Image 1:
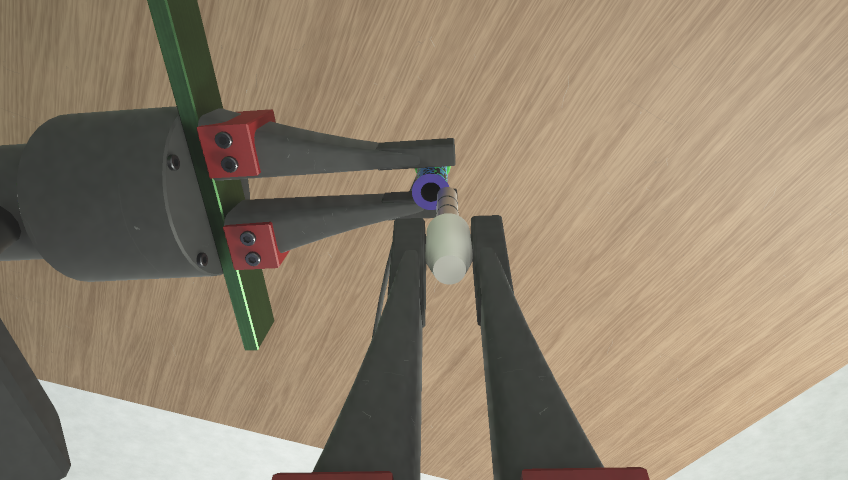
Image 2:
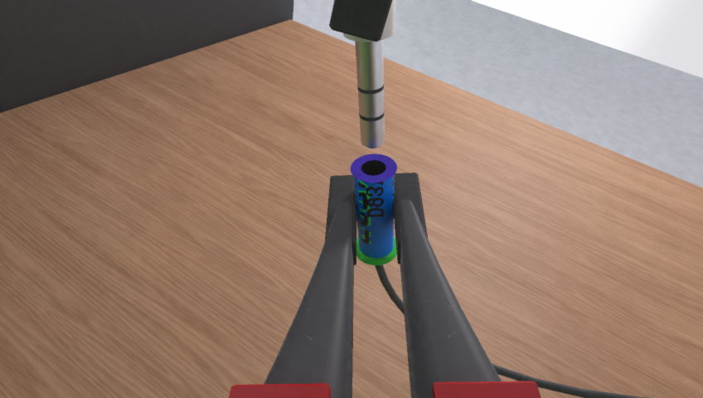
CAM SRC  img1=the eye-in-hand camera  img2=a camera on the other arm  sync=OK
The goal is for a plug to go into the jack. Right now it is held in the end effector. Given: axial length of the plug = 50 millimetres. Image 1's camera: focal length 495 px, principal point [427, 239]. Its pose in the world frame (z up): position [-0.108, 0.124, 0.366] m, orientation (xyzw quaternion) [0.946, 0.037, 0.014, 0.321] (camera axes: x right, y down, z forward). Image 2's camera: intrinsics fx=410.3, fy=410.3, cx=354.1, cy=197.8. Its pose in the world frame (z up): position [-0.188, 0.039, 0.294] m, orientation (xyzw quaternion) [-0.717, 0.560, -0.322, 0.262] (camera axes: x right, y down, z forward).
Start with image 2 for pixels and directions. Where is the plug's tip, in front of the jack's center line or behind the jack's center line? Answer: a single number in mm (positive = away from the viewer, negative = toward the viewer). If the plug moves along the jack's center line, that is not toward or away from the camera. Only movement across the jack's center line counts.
5.1
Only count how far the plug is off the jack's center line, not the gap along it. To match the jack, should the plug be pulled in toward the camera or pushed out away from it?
Pulled in
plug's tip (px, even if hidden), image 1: [446, 195]
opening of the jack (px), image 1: [431, 192]
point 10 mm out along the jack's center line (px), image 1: [430, 202]
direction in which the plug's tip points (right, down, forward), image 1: [0.02, -0.42, 0.91]
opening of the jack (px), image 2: [373, 167]
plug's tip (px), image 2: [372, 143]
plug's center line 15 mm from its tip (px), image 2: [370, 93]
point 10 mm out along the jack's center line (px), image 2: [372, 136]
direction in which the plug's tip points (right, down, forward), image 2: [0.06, 0.74, 0.67]
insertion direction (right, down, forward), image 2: [0.06, 0.74, 0.67]
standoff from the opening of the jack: 4.2 mm
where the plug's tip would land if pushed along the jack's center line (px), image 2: [373, 156]
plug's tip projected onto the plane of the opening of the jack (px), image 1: [446, 191]
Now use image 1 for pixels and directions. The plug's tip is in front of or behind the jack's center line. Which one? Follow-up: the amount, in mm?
in front, 0.4 mm
